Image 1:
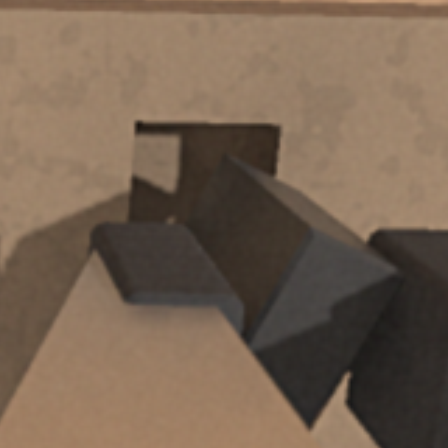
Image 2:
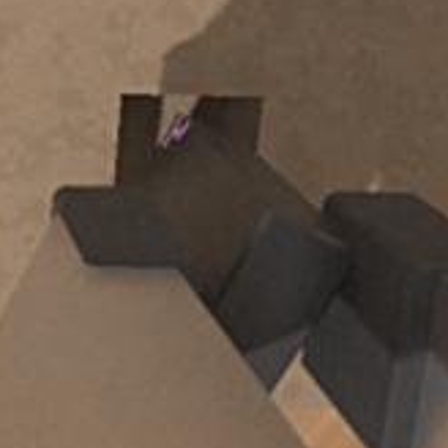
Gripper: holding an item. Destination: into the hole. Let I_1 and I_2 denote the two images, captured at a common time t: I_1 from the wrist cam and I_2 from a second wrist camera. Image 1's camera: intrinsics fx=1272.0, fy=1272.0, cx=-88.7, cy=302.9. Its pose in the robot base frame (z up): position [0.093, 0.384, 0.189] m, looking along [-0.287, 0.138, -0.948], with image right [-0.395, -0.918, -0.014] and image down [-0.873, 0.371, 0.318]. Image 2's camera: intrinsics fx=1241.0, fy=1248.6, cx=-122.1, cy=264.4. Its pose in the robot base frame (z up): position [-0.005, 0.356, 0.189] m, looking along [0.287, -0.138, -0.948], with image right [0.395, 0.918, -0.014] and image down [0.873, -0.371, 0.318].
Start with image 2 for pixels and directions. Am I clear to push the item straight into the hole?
Not yet. Turn the item 25° anticlockwise, as seen from its tail end. Then push it straight in.

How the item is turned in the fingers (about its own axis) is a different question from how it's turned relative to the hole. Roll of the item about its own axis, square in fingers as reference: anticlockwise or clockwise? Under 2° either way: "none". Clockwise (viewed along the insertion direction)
Clockwise
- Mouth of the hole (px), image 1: (197, 239)
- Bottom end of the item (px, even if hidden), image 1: (215, 249)
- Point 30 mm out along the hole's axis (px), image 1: (262, 327)
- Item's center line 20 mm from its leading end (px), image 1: (257, 300)
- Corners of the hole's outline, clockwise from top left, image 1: (135, 120), (282, 124), (256, 350), (118, 347)
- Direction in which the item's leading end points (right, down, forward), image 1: [0.03, -0.29, 0.96]
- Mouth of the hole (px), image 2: (180, 208)
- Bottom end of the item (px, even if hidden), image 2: (169, 206)
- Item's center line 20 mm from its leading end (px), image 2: (212, 266)
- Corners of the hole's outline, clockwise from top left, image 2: (120, 93), (263, 96), (237, 317), (102, 314)
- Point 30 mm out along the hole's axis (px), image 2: (249, 296)
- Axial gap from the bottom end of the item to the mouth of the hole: 1.7 mm
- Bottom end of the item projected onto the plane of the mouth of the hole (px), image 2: (166, 202)
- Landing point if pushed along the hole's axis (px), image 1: (212, 245)

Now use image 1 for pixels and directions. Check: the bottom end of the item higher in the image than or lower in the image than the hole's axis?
Lower
